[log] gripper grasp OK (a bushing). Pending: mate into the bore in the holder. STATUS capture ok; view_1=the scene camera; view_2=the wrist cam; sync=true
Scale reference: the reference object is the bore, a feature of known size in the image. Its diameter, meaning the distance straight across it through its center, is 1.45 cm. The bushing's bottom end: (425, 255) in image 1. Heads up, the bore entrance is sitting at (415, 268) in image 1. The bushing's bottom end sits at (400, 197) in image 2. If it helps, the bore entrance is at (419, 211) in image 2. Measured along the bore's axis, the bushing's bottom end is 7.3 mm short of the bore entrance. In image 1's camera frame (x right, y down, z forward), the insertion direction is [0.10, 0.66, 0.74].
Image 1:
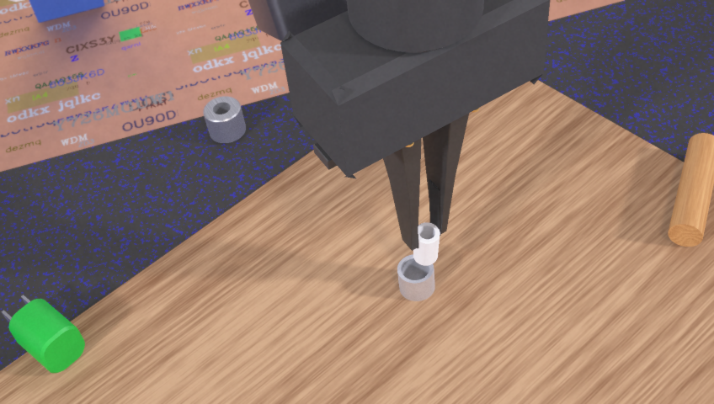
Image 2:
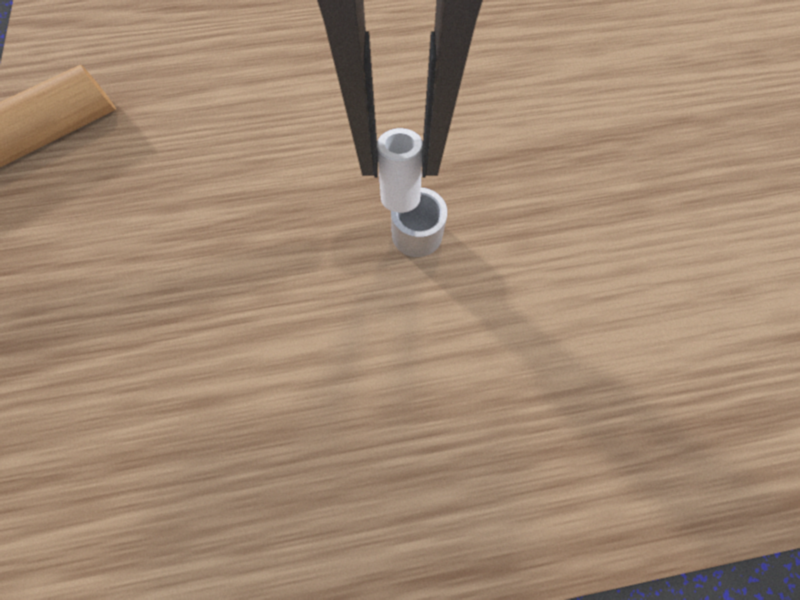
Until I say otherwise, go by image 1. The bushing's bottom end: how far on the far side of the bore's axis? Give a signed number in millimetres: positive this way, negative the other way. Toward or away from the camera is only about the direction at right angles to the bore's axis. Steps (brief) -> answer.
Image 1: bottom at (425, 255), bore at (415, 268)
Image 2: bottom at (400, 197), bore at (419, 211)
Let g be the gap along the axis, d the offset away from image 1's camera, and s the offset to the right in image 1
s ≈ 5.8 mm
In image 1 it looks 6.4 mm out along the axis: 0.62 g + 0.79 d - 0.01 s = 6.4
In image 2 it looks 4.1 mm out along the axis: 0.53 g - 0.77 d + 0.37 s = 4.1
Solving: g = 7.3 mm, d = 2.5 mm
So: 2.5

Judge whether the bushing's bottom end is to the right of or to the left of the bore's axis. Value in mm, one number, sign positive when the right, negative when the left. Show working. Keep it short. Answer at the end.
Bottom at (425, 255), bore at (415, 268)
Gap along the axis ≈ 7.3 mm
Pushed straight in, it lands at (426, 263)
Its miss has a component of 11.1 px to the right
Scale that way ≈ 1.91 px/mm
Offset = 11.1 / 1.91 = 5.8 mm
So: 5.8

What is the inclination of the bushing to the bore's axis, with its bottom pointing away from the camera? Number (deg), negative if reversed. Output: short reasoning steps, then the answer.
If it were straight, the bushing would be seen about 39° from end-on
It's seen about 32° from end-on
Its top leans 39 - 32 = 7° nearer to the camera, so its bottom points further from the camera
So: 7

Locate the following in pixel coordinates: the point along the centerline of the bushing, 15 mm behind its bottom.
(426, 239)

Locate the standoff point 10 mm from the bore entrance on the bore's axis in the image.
(414, 256)

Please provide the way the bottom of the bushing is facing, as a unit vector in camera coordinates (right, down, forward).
[0.02, 0.57, 0.82]

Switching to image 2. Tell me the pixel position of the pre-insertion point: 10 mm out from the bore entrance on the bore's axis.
(420, 194)

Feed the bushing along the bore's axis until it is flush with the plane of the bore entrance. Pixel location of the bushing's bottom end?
(400, 209)

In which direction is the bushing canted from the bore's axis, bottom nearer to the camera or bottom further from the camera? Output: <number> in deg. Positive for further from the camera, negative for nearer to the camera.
-8

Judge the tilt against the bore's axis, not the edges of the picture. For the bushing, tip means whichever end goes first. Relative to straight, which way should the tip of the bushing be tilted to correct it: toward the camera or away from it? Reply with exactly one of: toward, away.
away

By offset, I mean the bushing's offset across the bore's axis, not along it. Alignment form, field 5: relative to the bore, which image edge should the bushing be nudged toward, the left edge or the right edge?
Right edge
